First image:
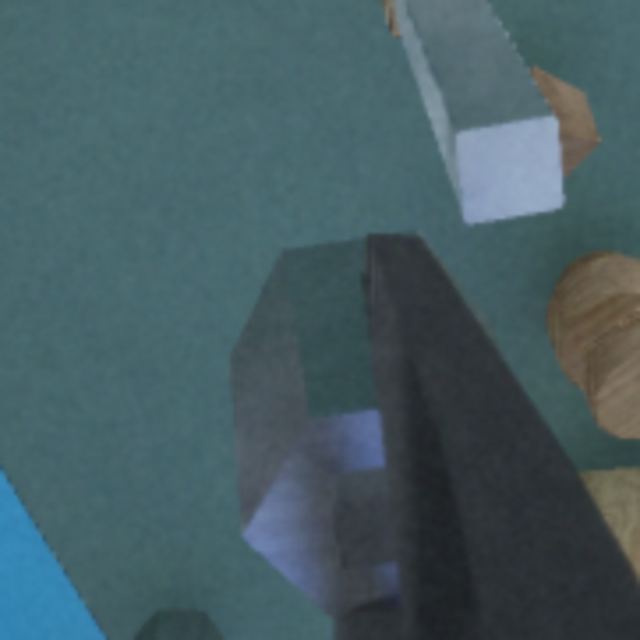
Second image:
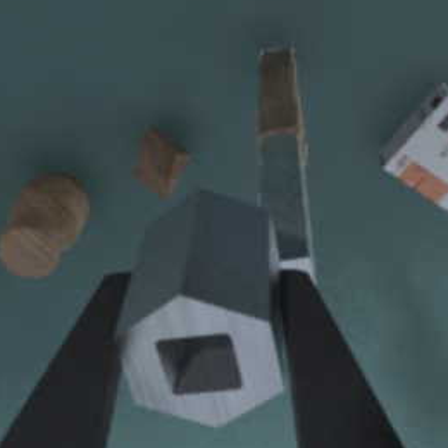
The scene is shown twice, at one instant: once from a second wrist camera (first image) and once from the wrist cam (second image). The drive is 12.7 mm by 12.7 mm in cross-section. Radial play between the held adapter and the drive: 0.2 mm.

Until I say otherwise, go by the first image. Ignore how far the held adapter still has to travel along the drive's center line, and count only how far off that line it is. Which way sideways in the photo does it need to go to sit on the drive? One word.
right

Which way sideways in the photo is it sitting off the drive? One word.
left

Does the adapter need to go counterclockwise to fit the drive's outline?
Yes

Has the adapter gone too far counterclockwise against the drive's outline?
No

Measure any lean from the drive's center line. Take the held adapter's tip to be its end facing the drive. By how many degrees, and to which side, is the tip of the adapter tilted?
3° to the left

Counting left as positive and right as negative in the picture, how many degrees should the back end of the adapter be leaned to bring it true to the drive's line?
3°

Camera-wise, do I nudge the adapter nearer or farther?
nearer

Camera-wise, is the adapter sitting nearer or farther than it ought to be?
farther

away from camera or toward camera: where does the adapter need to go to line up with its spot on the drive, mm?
toward camera, 9 mm
